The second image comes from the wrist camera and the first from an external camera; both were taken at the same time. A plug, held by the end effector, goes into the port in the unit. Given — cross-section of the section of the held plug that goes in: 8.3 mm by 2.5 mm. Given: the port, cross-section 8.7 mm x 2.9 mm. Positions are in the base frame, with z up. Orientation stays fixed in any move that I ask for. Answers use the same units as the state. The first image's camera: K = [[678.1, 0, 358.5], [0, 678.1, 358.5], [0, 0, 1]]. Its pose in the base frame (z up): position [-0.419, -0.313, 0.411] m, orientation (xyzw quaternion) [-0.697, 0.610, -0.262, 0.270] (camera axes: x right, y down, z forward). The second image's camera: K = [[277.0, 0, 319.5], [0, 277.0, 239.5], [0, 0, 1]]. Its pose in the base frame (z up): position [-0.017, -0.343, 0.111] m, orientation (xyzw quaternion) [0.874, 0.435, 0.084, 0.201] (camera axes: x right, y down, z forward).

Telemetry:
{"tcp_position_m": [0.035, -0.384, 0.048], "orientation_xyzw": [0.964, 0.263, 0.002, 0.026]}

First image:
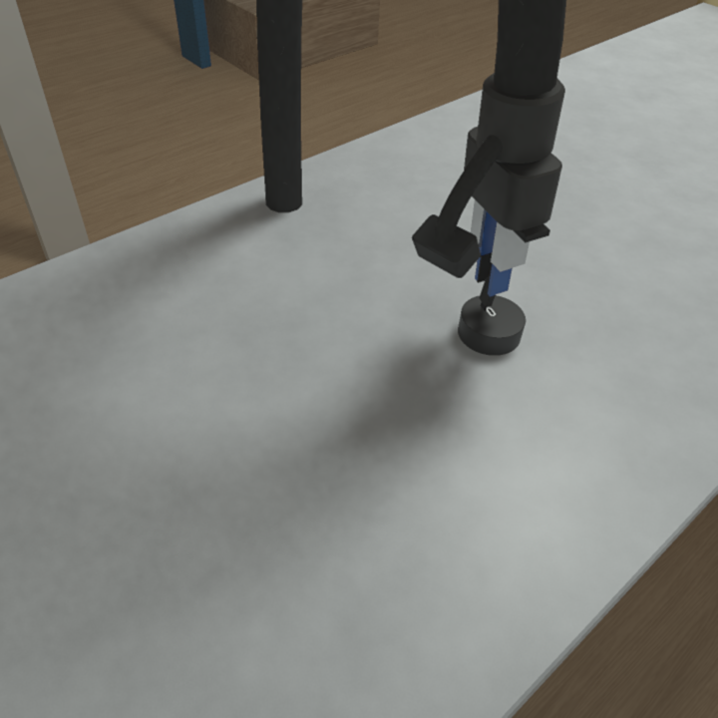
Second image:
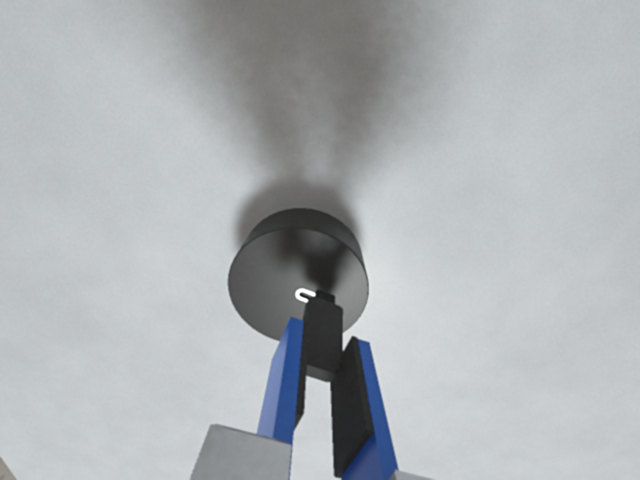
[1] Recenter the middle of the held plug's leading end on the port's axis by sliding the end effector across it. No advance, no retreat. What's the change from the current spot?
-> [-0.002, -0.007, 0.000]
